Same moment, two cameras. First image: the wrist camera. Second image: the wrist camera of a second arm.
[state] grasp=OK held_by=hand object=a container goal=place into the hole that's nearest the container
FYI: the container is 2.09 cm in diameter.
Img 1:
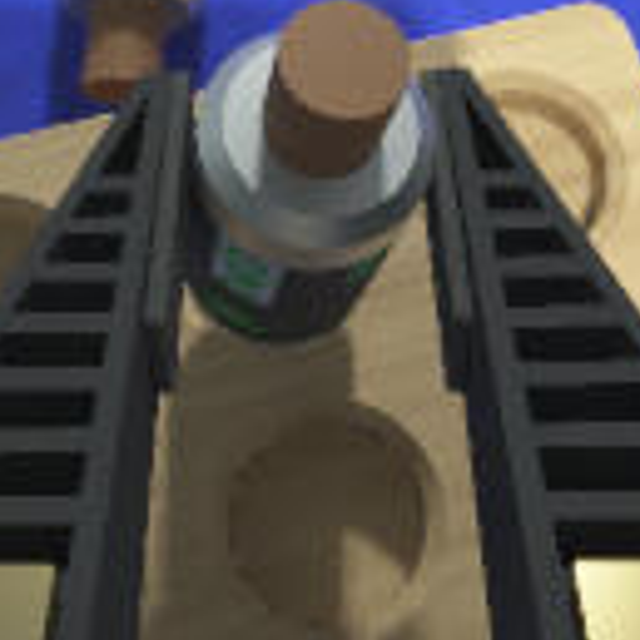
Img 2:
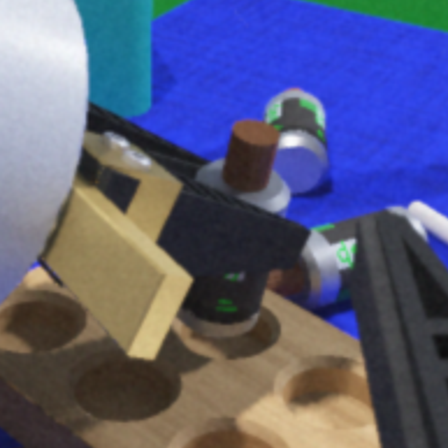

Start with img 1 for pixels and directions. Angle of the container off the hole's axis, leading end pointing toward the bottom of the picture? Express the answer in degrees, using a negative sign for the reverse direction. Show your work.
Leading end at (271, 265)
50 mm back along its center line: (343, 59)
If it were straight, that would be at (248, 110)
The difference has a component of 53.4 px toward the top of the picture
At about 12.35 px/mm, that's 53.4 / 12.35 = 4.3 mm
Its top leans asin(4.3 / 50) = 5° that way, so its leading end points toward the bottom of the picture
So: 5

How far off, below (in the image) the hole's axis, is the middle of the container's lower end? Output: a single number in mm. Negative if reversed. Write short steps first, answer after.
Leading end at (271, 265), hole at (257, 233)
Gap along the axis ≈ 6.6 mm
Pushed straight in, it lands at (272, 278)
Its miss has a component of 44.9 px toward the bottom of the picture
Scale that way ≈ 8.24 px/mm
Offset = 44.9 / 8.24 = 5.4 mm
So: 5.4

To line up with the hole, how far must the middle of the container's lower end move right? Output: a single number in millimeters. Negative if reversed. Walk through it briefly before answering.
Leading end at (271, 265), hole at (257, 233)
Gap along the axis ≈ 6.6 mm
Pushed straight in, it lands at (272, 278)
Its miss has a component of 15.9 px right
Scale that way ≈ 8.36 px/mm
Offset = 15.9 / 8.36 = 1.9 mm
So: -1.9

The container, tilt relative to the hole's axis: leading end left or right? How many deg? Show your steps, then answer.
Leading end at (271, 265)
50 mm back along its center line: (343, 59)
If it were straight, that would be at (248, 110)
The difference has a component of 95.2 px right
At about 13.31 px/mm, that's 95.2 / 13.31 = 7.2 mm
Its top leans asin(7.2 / 50) = 8° that way, so its leading end points left
So: 8° left

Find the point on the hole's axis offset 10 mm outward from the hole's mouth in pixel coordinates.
(253, 210)

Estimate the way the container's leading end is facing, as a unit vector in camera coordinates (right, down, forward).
[-0.12, 0.46, 0.88]

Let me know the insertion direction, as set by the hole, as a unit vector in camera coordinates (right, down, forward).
[0.03, 0.39, 0.92]

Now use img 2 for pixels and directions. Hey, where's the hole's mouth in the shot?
(226, 326)

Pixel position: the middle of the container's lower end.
(212, 313)

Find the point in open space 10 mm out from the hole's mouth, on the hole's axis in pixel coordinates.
(228, 291)

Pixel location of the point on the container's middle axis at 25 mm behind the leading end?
(232, 228)

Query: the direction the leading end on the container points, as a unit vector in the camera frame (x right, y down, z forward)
[-0.15, 0.81, 0.57]

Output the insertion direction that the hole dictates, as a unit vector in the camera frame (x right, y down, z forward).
[0.00, 0.86, 0.50]

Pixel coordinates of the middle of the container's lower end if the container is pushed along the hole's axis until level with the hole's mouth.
(211, 336)

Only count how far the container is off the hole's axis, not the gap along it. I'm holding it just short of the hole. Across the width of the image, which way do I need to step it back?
To the right.

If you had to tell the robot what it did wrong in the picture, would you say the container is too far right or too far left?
I'd say it's too far left.
